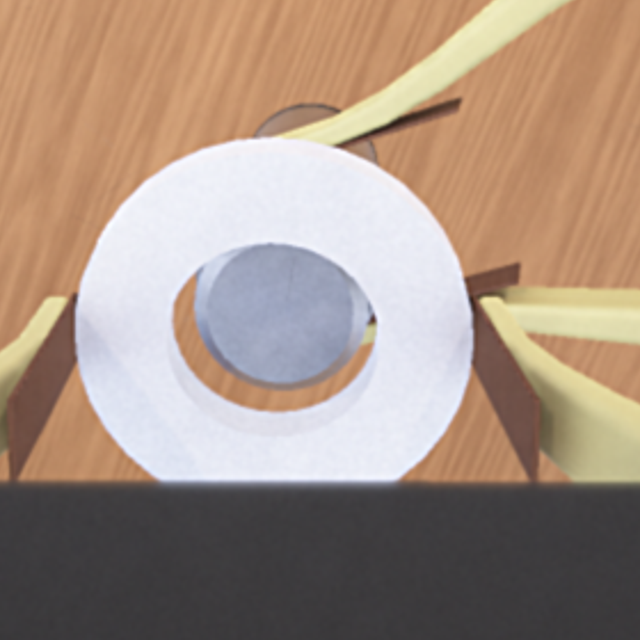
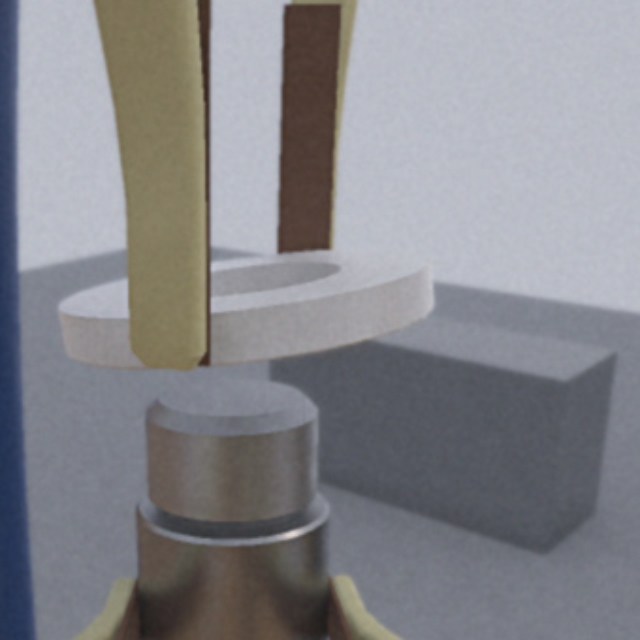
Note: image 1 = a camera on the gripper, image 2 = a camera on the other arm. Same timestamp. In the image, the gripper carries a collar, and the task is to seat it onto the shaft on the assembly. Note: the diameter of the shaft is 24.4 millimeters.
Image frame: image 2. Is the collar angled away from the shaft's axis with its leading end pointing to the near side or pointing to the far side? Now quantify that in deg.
0°
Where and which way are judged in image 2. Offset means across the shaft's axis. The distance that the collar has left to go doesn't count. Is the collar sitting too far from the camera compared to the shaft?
No
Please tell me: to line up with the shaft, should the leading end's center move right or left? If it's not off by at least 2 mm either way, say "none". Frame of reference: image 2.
Left
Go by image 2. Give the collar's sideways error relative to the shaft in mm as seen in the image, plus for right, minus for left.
+2 mm
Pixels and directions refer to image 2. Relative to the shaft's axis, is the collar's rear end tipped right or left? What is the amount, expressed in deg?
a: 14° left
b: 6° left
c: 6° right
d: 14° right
b
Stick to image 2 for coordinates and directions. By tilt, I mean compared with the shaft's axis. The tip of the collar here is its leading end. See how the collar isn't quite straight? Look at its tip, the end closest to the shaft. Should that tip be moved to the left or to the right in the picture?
Left
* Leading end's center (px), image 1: (274, 320)
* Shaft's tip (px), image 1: (279, 313)
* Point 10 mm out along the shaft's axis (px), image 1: (274, 338)
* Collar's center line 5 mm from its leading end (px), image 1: (272, 338)
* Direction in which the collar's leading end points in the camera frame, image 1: [0.05, -0.29, 0.96]
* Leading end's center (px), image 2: (247, 323)
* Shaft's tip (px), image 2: (231, 396)
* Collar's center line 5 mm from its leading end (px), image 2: (243, 287)
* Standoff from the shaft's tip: 10 mm
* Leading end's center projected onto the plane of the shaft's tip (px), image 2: (248, 397)
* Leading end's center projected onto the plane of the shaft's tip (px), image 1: (280, 295)
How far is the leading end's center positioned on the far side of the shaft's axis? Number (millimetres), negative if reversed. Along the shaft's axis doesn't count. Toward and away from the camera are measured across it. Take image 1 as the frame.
-3
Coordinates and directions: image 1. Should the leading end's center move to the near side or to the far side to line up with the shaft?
Far side
